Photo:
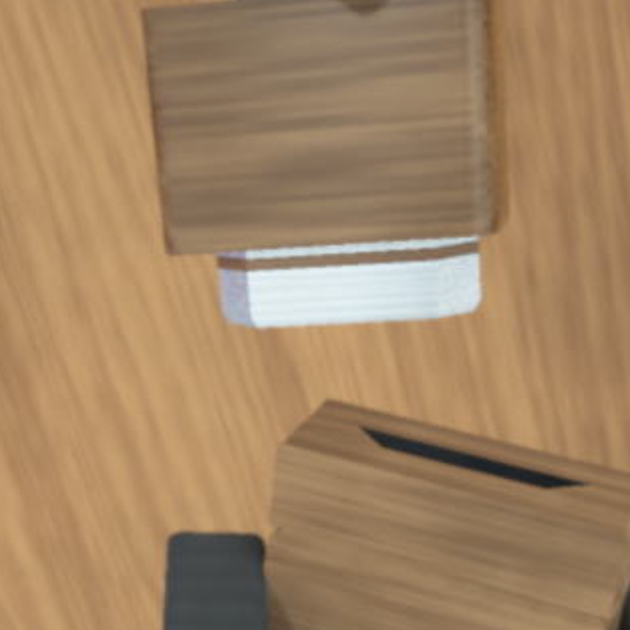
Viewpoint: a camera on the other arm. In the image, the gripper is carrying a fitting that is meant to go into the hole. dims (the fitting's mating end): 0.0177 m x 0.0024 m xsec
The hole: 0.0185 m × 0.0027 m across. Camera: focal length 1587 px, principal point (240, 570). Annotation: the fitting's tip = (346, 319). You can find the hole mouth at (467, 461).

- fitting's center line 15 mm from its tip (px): (331, 87)
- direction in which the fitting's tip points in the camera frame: [0.09, 0.95, 0.31]
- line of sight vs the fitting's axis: 81°
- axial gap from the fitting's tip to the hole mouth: 12.8 mm
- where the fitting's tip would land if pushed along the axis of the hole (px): (325, 488)
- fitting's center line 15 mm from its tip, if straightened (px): (374, 94)
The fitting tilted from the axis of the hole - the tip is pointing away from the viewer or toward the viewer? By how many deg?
toward, 10°
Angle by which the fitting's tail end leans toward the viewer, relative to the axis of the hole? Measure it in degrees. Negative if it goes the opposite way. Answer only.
-10
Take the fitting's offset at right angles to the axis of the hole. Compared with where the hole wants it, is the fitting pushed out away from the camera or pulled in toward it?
Pulled in
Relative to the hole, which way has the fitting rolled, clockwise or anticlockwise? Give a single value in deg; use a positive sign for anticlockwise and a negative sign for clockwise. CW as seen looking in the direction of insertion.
+10
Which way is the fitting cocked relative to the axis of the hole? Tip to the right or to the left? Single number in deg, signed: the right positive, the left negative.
+11
